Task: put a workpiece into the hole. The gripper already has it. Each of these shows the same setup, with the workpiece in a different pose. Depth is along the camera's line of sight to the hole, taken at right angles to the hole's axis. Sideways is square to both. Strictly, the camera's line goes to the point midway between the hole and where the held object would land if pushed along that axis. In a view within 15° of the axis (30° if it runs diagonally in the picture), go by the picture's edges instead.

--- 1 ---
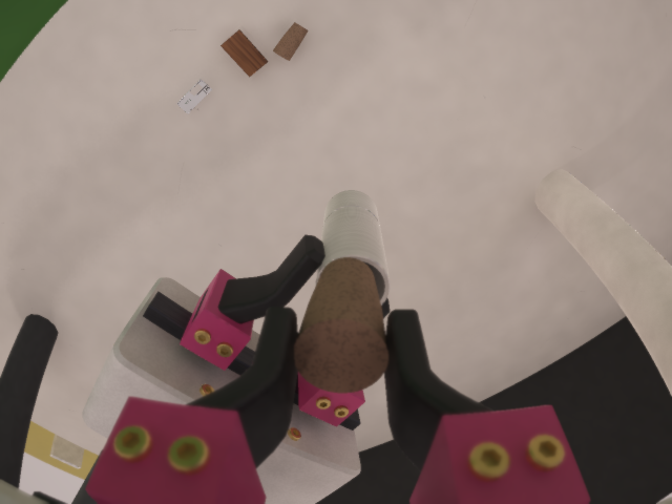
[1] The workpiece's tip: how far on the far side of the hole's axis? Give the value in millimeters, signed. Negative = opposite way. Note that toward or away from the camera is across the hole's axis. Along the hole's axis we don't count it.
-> -2.8
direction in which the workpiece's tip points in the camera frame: [0.07, -0.38, 0.92]

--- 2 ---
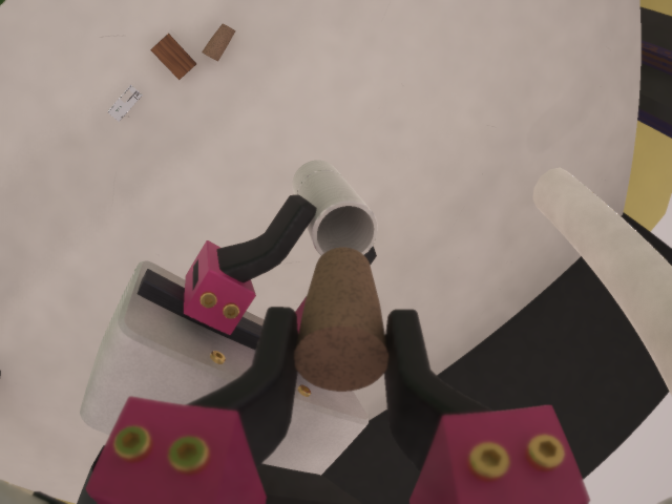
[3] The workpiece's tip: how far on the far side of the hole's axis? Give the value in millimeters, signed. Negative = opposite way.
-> 0.7
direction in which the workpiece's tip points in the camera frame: [0.03, -0.49, 0.87]

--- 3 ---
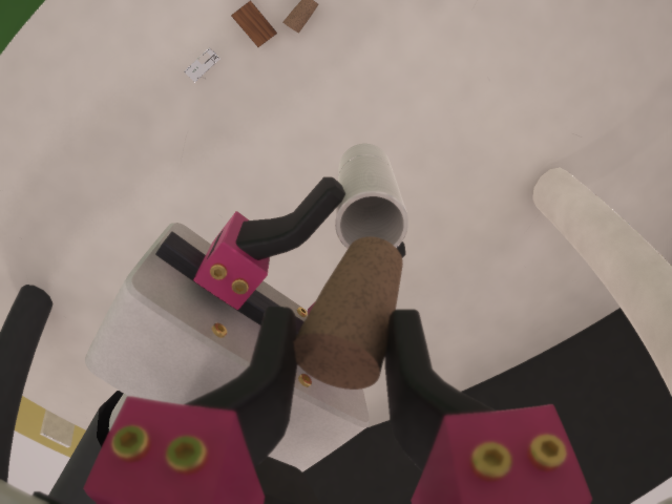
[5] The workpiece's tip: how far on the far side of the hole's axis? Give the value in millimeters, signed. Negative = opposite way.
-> 3.9
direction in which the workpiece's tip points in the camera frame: [0.31, -0.61, 0.73]

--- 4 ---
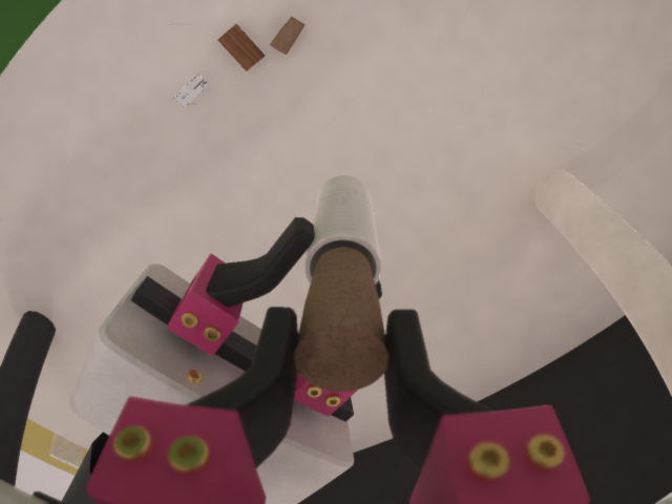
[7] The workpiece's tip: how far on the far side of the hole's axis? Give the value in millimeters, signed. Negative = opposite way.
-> 0.0
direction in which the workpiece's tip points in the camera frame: [0.03, -0.49, 0.87]

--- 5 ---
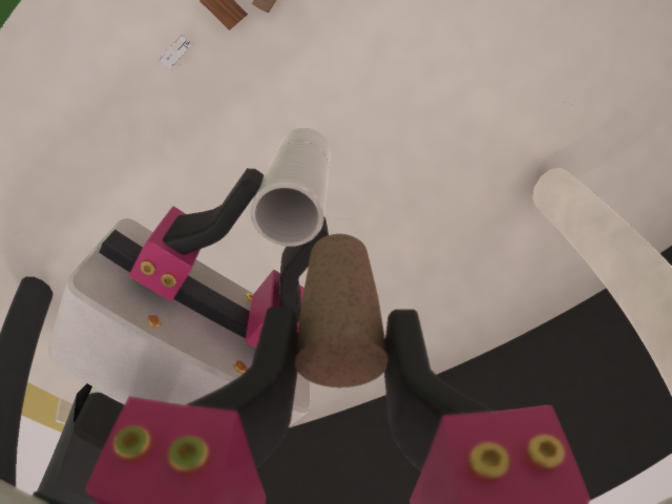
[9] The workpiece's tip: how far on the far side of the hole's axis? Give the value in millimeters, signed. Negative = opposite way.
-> 2.9
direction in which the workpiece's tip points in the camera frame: [-0.01, -0.64, 0.77]

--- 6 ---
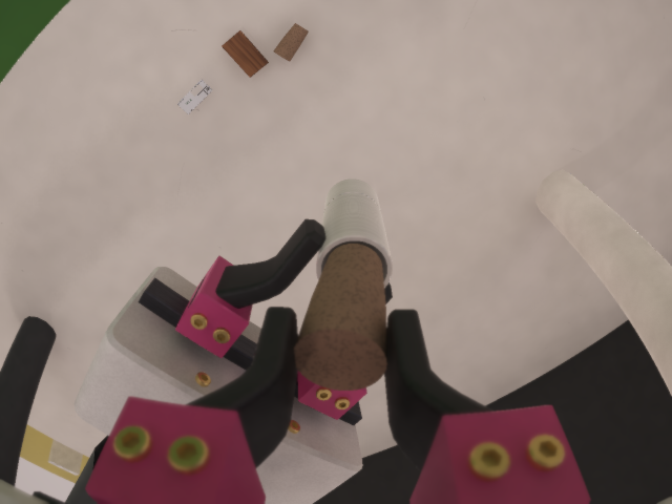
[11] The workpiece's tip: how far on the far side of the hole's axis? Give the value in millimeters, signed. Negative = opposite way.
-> -1.7
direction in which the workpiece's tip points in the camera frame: [0.13, -0.53, 0.84]

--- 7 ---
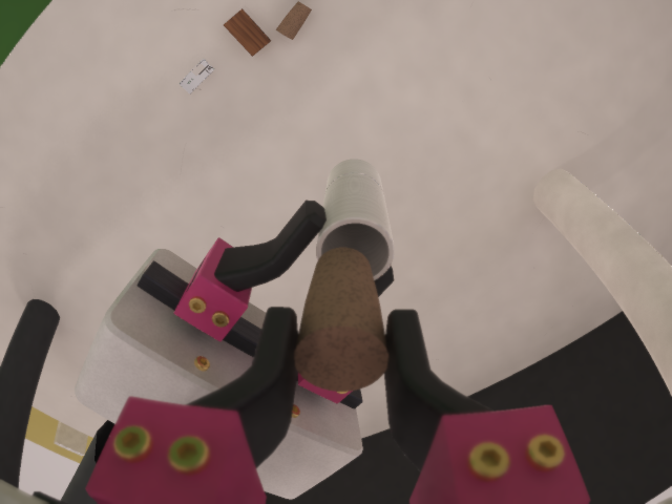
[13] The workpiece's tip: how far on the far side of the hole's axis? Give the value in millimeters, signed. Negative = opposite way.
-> 5.0
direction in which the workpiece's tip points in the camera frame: [0.03, -0.49, 0.87]

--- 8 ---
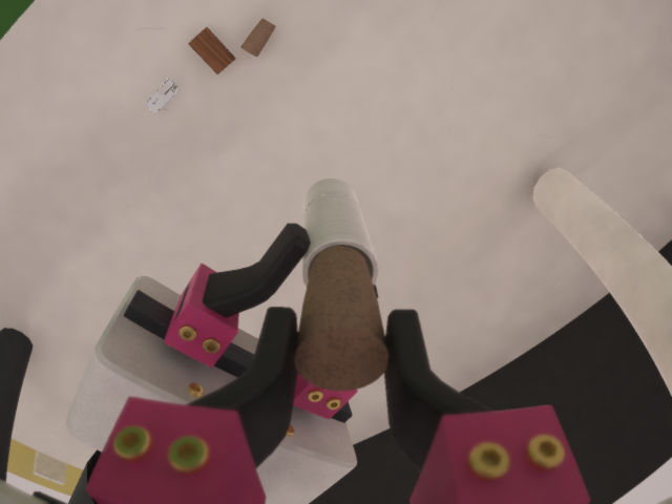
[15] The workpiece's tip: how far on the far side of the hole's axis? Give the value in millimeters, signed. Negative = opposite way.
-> -2.0
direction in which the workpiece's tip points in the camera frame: [0.00, -0.50, 0.86]
